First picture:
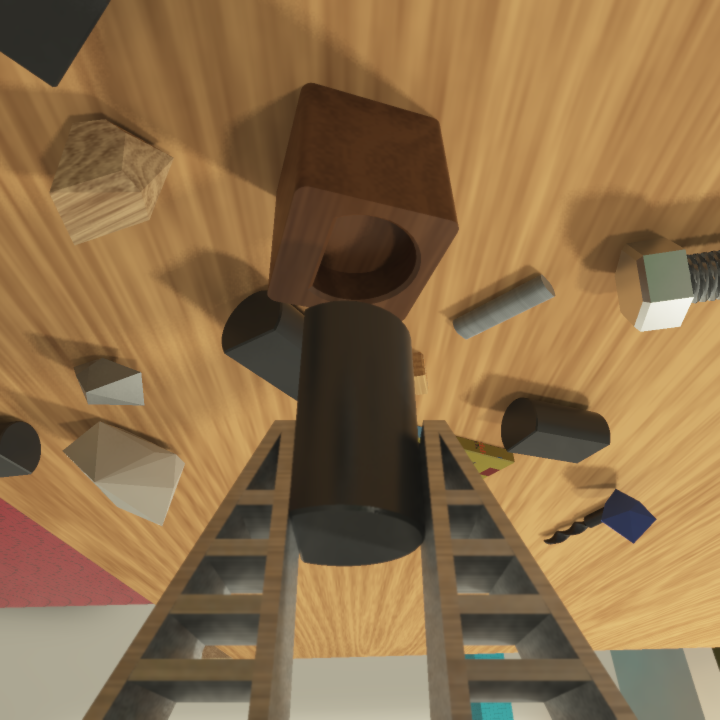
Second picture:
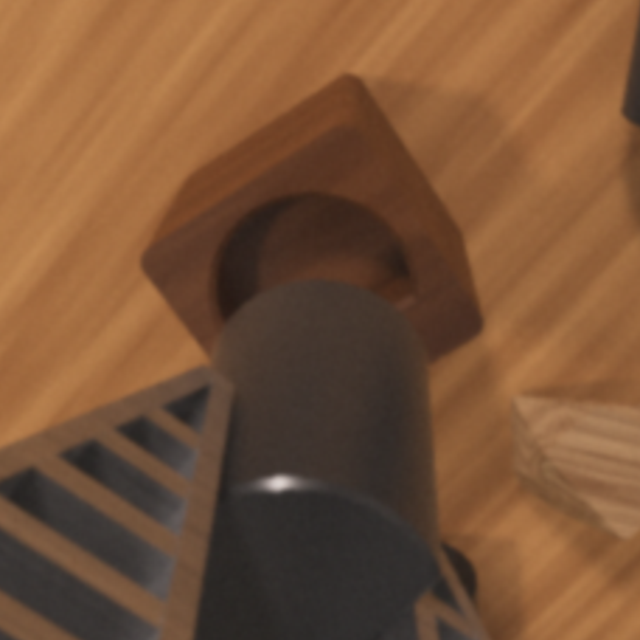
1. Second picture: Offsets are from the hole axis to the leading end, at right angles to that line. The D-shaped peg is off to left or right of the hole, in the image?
Right

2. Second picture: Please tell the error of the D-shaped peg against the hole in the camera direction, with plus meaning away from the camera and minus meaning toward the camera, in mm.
+1.9 mm

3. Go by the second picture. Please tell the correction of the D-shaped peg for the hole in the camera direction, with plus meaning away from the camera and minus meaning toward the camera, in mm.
-1.9 mm

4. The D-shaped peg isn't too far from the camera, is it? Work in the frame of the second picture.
Yes, it is.

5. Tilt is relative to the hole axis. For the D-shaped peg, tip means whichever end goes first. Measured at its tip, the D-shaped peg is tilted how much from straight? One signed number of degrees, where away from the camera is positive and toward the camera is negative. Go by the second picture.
-3°

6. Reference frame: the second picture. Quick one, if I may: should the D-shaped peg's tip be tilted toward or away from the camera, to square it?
Away

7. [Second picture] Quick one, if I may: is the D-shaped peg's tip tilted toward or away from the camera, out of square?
Toward

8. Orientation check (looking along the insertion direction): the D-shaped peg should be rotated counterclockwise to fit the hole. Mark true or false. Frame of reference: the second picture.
False
